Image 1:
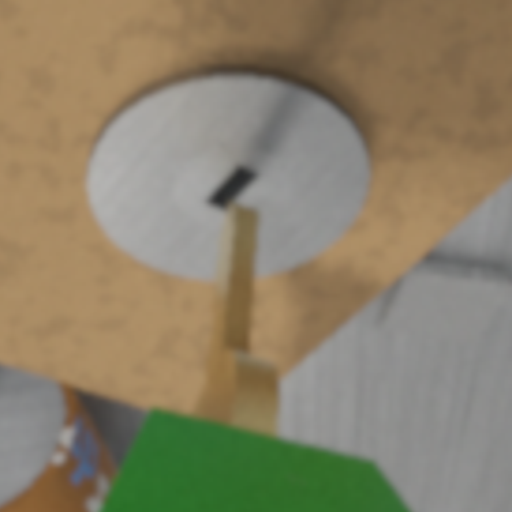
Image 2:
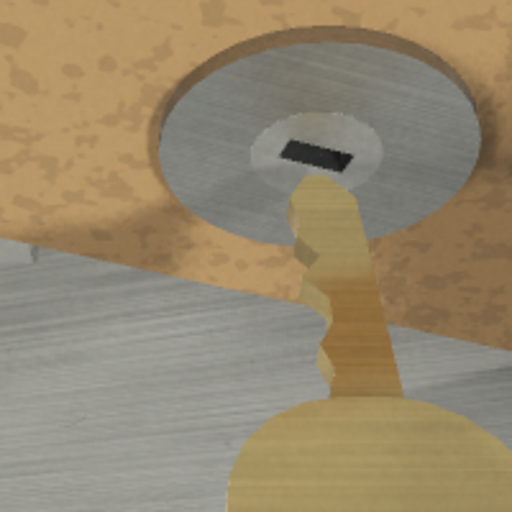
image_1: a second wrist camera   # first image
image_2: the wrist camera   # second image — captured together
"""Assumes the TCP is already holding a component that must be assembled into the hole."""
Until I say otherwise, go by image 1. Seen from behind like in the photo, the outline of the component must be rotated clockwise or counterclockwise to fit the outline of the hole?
clockwise
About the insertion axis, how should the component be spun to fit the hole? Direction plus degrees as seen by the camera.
CW 16.7°
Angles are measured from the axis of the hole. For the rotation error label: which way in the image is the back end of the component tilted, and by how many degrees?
Left, 7.0°
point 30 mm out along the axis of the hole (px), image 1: [253, 422]
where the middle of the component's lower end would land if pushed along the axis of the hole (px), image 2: [312, 160]
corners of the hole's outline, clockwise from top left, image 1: [238, 163], [260, 174], [225, 211], [203, 202]
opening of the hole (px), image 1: [231, 188]
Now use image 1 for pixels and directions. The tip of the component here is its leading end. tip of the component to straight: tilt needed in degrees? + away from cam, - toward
-7.0°
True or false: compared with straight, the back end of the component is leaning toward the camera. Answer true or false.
true
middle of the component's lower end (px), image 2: [314, 185]
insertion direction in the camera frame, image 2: [0.07, -0.76, 0.64]
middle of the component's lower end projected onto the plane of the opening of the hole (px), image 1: [237, 191]
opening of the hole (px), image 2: [316, 155]
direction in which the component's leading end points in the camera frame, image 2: [0.00, -0.66, 0.76]
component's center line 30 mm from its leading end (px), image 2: [370, 463]
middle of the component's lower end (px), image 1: [239, 211]
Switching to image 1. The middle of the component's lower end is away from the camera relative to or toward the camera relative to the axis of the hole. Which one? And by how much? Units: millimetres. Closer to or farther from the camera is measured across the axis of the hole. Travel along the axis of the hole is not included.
away, 0.5 mm
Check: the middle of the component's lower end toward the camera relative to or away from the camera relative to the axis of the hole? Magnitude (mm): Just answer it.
away, 0.5 mm
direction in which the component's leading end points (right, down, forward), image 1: [-0.02, -0.69, 0.72]
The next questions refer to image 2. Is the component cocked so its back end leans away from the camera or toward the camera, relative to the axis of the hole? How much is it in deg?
toward, 8.3°
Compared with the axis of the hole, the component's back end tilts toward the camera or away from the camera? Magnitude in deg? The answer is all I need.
toward, 8.3°
